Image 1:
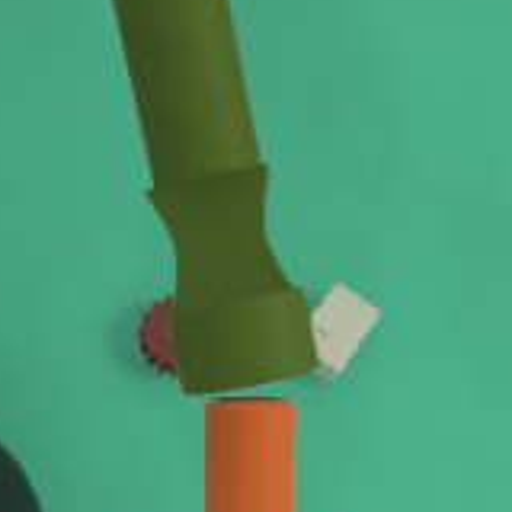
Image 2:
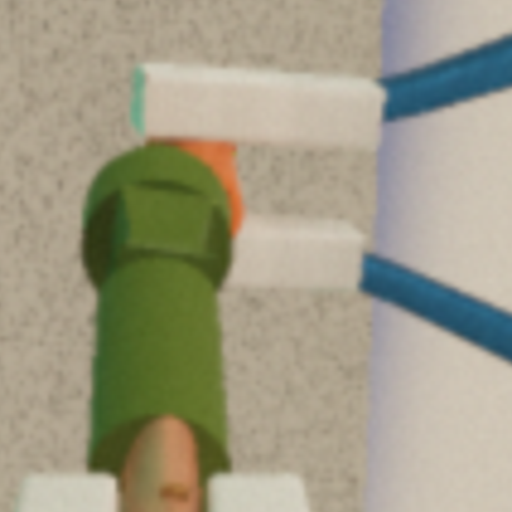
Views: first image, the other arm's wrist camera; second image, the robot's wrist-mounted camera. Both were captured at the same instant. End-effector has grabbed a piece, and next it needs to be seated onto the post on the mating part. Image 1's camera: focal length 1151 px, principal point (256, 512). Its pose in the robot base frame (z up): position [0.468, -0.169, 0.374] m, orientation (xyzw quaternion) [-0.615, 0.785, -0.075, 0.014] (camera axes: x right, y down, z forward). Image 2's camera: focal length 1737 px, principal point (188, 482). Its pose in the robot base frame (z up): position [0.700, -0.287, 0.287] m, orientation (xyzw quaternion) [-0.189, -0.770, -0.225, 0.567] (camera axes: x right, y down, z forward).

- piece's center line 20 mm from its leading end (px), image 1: (220, 234)
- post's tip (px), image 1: (250, 399)
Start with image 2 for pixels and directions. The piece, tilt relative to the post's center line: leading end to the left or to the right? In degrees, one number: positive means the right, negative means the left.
0
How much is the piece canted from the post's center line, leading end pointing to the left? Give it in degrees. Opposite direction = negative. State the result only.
0
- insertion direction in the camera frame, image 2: [-0.01, -0.36, 0.93]
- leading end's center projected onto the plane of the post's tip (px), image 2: (157, 209)
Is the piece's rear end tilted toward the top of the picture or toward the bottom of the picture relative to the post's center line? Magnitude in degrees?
13° down
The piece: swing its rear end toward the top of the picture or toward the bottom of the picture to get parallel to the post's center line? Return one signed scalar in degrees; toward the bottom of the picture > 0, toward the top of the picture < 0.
-13
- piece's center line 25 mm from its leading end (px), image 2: (157, 305)
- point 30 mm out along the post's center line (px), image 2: (203, 271)
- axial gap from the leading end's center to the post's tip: 2 mm
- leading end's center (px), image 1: (251, 380)
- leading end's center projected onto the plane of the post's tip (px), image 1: (251, 396)
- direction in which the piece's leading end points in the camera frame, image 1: [0.21, 0.96, 0.19]
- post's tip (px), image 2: (198, 214)
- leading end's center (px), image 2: (156, 213)
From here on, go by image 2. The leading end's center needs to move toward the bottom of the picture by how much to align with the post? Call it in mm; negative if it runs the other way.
1
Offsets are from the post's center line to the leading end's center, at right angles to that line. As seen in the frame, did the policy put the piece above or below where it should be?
Above
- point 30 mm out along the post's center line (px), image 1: (252, 166)
